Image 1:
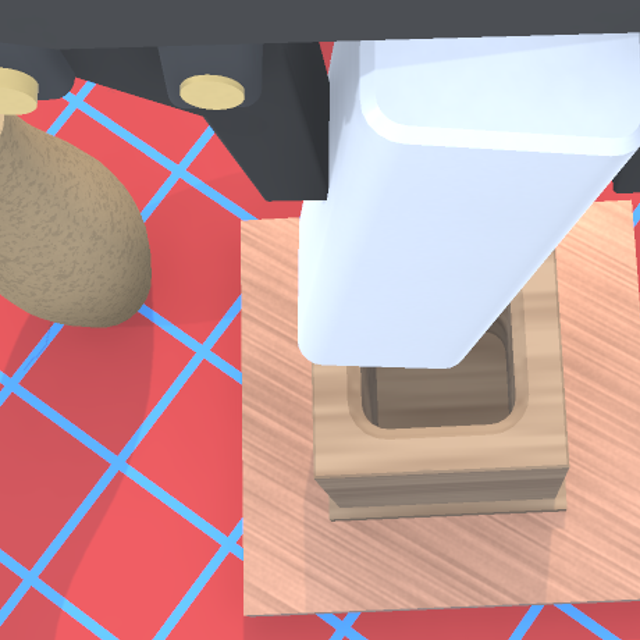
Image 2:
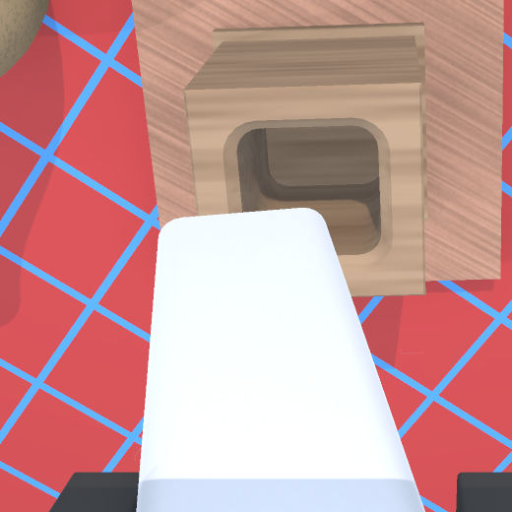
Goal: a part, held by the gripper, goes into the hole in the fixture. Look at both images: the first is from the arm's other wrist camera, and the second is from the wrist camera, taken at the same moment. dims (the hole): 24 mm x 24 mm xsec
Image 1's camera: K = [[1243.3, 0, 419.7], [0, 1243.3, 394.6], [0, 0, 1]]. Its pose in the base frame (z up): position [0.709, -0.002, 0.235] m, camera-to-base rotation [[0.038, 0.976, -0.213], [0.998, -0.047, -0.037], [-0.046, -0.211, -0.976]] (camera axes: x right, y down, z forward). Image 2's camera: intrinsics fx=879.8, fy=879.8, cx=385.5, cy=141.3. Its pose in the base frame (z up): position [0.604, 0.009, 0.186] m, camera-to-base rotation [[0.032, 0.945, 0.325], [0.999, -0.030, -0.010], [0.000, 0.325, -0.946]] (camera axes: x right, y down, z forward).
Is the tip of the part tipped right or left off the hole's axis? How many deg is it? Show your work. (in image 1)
Tip at x=382, y=286
50 mm back along its center line: x=452, y=130
If it were straight, that would be at x=340, y=125
The difference has a component of 111.2 px right
At about 10.86 px/mm, that's 111.2 / 10.86 = 10.2 mm
Its back end leans asin(10.2 / 50) = 12° that way, so its tip points left
Final answer: left, 12°
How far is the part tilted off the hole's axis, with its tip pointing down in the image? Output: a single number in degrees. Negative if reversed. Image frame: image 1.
0
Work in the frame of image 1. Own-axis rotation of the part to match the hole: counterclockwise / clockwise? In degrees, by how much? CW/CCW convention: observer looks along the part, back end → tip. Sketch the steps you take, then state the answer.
Across its tip, its midline runs from x=305, y=283 to x=457, y=289
Matched to the hole, that would run from x=305, y=285 to x=457, y=287
So it's rolled about 2° clockwise
Final answer: counterclockwise, 2°
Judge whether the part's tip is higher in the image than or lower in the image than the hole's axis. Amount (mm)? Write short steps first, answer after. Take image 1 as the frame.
Tip at x=382, y=286, hole at x=435, y=348
Gap along the axis ≈ 31.5 mm
Pushed straight in, it lands at x=397, y=346
Its miss has a component of 2.5 px up in the image
Scale that way ≈ 6.23 px/mm
Offset = 2.5 / 6.23 = 0.4 mm
Final answer: higher, 0.4 mm
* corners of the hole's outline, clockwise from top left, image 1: x=356, y=278, x=509, y=270, x=517, y=420, x=361, y=428
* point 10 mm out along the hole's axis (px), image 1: x=433, y=331
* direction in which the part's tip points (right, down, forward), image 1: [-0.16, 0.20, 0.97]
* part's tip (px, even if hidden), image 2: x=246, y=283
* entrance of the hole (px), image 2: x=309, y=197
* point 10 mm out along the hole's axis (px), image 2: x=304, y=221
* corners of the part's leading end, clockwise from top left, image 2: x=164, y=222, x=317, y=210, x=321, y=339, x=176, y=355
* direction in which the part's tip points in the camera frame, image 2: [-0.20, -0.32, 0.92]
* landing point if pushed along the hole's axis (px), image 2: x=274, y=195
